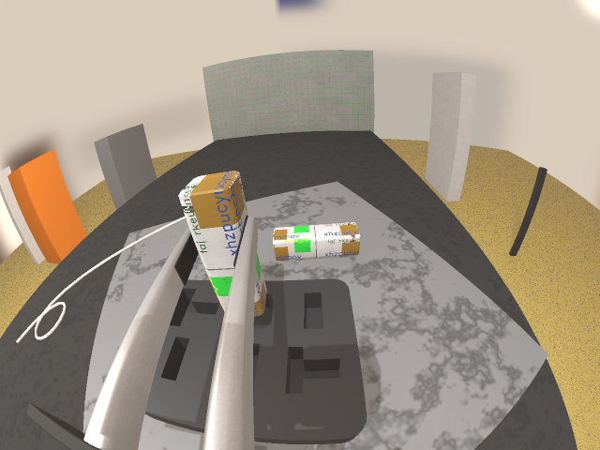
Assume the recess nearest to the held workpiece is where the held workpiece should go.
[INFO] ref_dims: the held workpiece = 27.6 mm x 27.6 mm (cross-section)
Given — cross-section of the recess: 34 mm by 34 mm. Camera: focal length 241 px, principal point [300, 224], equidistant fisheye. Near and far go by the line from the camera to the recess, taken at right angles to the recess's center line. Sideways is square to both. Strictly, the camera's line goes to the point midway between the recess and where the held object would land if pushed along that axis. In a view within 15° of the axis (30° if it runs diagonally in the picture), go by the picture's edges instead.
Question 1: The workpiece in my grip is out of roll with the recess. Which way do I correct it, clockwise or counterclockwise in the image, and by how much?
Clockwise, by 3°.
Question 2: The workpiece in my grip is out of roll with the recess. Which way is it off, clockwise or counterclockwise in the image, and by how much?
Counterclockwise, by 3°.
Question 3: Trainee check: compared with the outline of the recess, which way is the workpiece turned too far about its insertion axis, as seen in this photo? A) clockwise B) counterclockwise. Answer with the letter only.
B
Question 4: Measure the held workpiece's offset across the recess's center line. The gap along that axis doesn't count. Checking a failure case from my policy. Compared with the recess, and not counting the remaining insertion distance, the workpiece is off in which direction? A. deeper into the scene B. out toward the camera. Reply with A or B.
B
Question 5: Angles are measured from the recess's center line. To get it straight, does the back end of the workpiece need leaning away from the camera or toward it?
Toward the camera
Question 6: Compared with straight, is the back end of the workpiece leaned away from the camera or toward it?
Away from the camera
